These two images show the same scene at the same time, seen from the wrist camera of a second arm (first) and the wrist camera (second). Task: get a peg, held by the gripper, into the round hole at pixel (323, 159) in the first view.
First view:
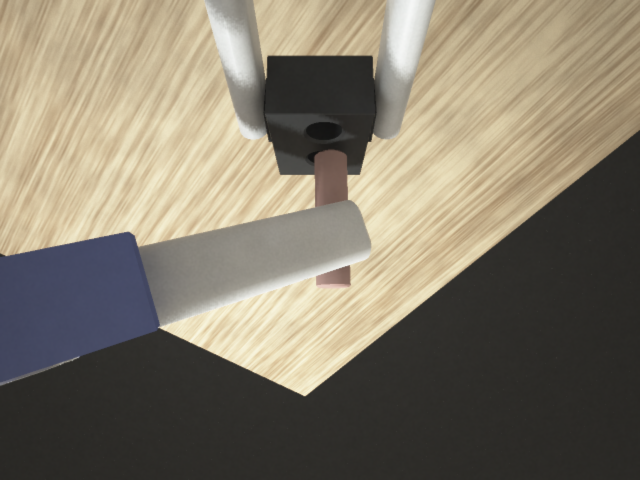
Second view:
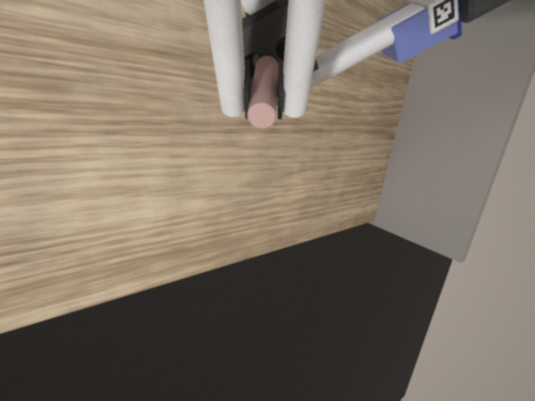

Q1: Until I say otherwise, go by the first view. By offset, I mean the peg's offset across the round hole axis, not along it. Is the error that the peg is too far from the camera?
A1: No
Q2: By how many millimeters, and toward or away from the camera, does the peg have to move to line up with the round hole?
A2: 6.7 mm away from the camera.
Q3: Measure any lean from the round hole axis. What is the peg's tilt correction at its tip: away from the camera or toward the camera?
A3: The tip needs 4° away from the camera.
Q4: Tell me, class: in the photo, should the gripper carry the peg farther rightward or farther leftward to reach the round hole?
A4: It should carry it farther leftward.
